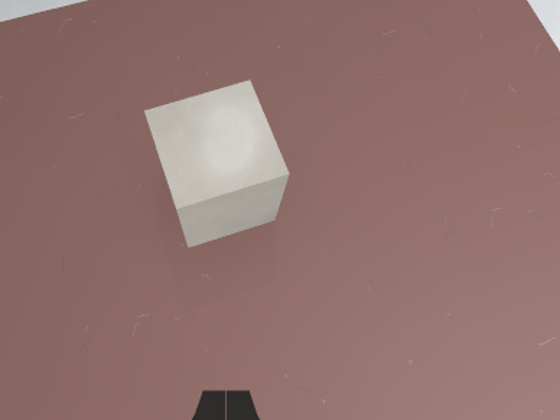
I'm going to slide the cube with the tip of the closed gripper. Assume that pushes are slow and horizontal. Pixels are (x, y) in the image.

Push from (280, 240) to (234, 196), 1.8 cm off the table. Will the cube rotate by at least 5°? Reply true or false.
false
